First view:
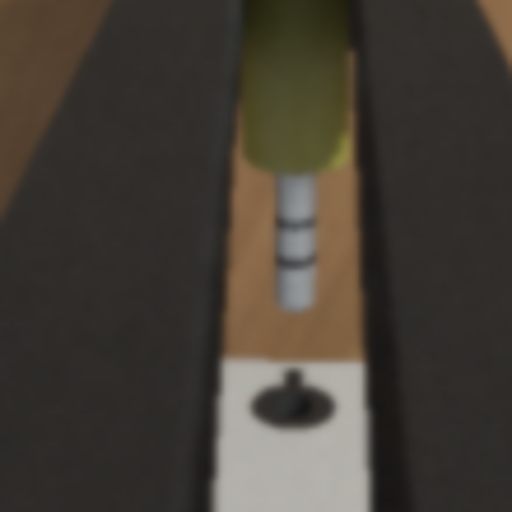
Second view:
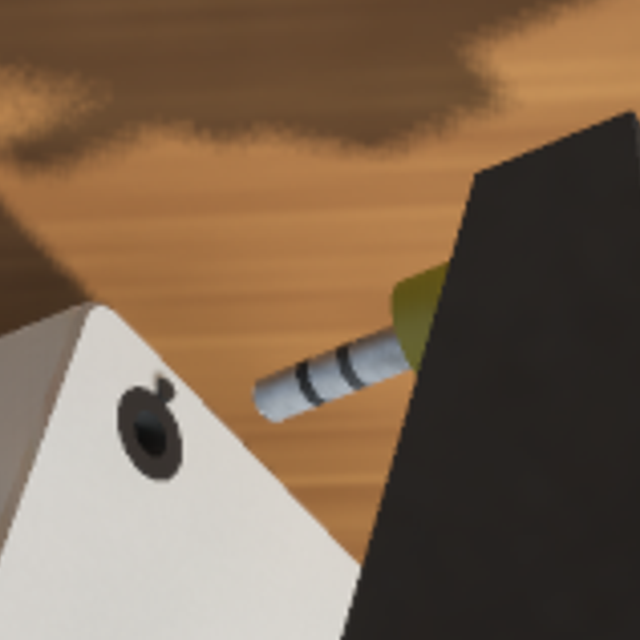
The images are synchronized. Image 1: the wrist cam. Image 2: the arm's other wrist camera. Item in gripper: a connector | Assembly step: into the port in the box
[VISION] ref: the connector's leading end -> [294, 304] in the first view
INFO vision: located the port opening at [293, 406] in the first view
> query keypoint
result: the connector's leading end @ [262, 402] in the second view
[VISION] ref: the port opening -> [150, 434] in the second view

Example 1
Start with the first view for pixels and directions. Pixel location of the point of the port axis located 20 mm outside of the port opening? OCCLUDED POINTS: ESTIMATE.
[294, 199]
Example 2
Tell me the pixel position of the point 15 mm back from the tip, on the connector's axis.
[295, 142]
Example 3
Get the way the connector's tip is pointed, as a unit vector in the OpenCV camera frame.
[0.00, 0.96, 0.26]
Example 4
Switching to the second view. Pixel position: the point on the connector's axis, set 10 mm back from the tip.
[377, 356]
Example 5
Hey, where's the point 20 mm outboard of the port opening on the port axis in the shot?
[371, 351]
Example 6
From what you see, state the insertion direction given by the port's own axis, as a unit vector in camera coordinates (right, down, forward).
[-0.89, 0.32, 0.32]
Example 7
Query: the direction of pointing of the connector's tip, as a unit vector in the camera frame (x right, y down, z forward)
[-0.89, 0.34, 0.30]
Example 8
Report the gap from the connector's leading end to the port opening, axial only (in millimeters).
10.6
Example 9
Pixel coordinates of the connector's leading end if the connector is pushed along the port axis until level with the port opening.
[147, 444]
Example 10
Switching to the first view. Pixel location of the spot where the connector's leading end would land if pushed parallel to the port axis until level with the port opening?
[293, 413]
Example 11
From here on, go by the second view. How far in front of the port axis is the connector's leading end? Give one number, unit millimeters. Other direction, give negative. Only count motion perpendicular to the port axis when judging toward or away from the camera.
0.8
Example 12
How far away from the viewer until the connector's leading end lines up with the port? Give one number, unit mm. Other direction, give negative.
0.8
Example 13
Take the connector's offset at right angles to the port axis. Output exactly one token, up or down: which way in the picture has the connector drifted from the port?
down
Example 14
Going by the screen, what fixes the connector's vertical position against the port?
Bring it higher
